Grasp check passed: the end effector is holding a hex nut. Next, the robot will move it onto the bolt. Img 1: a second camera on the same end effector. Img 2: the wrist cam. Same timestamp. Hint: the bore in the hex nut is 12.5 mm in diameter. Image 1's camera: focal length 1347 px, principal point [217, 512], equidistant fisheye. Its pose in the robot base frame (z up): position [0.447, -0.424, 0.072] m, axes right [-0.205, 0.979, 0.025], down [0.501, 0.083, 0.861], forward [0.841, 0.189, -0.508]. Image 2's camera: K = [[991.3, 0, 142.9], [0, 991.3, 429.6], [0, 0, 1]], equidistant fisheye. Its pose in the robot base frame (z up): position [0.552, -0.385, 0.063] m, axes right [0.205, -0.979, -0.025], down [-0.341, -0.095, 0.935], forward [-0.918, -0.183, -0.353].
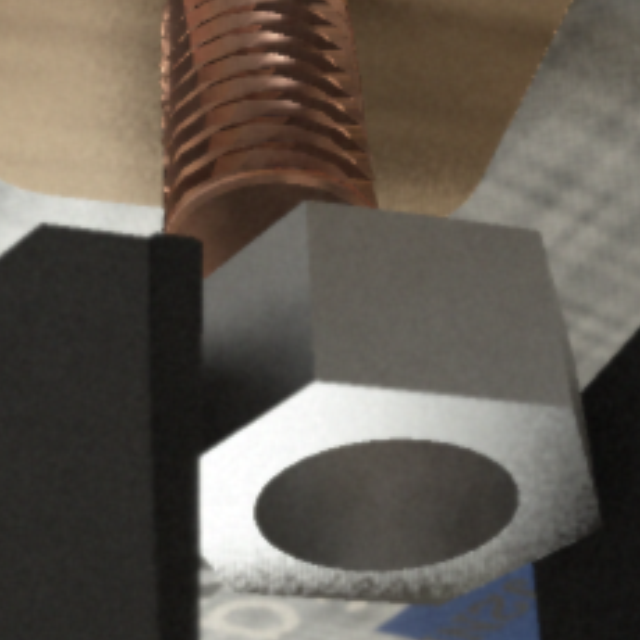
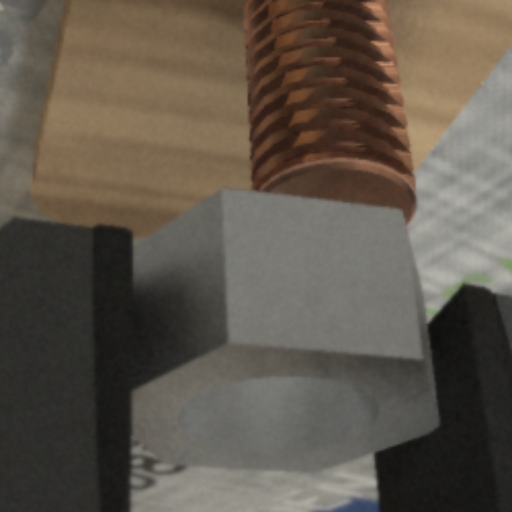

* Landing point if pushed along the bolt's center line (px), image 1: [363, 256]
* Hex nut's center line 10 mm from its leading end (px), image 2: [278, 415]
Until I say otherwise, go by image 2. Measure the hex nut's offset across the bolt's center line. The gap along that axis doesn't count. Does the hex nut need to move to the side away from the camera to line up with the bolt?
Yes
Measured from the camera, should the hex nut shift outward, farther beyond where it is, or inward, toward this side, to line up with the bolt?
Outward
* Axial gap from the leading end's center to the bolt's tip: 5.3 mm
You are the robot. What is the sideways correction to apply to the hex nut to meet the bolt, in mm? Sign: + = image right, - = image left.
+4.7 mm
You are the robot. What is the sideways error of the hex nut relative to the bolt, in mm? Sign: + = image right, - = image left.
-4.7 mm
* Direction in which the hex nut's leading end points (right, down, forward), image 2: [0.00, -0.93, 0.37]
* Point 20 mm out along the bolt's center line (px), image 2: [352, 490]
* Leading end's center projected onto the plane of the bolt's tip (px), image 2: [267, 209]
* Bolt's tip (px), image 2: [335, 214]
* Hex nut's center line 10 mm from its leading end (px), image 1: [386, 507]
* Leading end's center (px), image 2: [270, 276]
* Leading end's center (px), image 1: [372, 335]
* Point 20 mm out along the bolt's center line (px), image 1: [294, 594]
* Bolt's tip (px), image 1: [273, 254]
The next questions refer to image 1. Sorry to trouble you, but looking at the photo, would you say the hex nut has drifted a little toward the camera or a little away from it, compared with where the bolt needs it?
away
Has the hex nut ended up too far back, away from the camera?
Yes
